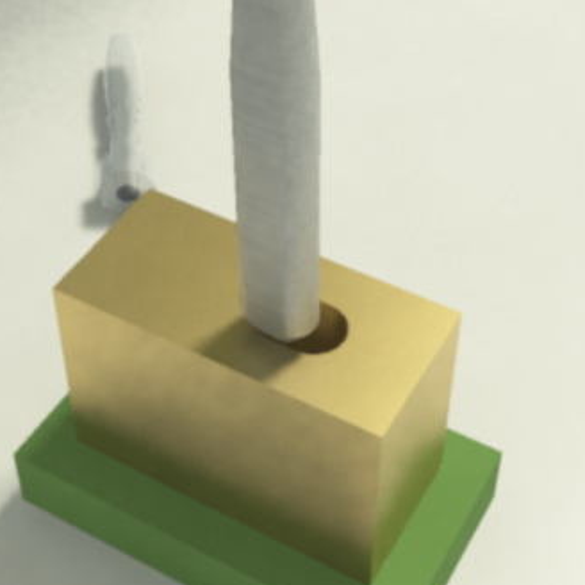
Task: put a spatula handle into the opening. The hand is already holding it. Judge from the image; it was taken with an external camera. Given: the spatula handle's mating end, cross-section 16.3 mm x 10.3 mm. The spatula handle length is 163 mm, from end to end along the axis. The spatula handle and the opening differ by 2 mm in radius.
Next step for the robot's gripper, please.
Roll the spatula handle 2.6 degrees counterclockwise, as seen from its back end. Shift the spatula handle 4.0 mm right and 2.0 mm farther from the camera. Then push it straight in.

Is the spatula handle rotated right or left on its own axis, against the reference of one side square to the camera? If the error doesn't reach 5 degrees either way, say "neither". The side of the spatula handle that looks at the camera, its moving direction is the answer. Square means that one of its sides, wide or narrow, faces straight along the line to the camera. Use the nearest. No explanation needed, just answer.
left
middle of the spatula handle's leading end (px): (279,326)
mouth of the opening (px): (300,321)
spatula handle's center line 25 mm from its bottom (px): (278,234)
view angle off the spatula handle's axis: 42.6 degrees
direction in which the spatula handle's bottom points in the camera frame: [0.02, 0.75, 0.66]
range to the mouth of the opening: 26.6 cm
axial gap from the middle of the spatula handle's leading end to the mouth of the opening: 0.9 mm
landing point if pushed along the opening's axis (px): (279,329)
